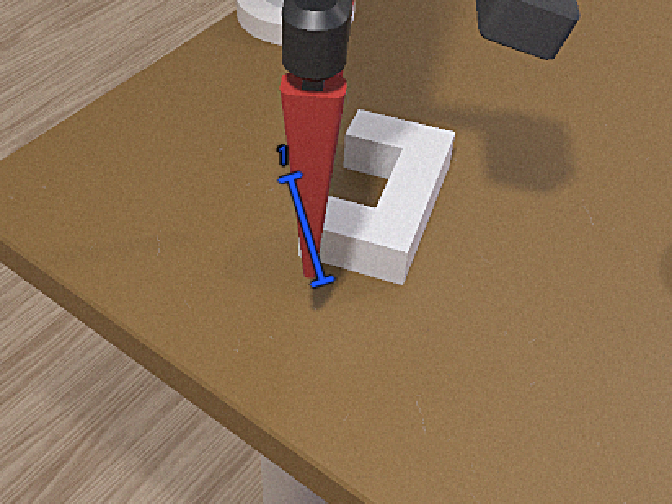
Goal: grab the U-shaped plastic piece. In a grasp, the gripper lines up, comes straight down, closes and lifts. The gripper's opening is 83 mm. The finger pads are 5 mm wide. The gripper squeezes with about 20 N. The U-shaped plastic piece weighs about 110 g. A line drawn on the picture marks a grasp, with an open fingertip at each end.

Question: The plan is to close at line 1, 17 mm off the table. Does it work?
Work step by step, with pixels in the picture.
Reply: Open fingertips: (290, 177) and (322, 281)
Way in: clear.
The fingers overlap it by 10 mm from their tips.
They meet a corner or a slope.
That's too steep for friction to hold.
Answer: No
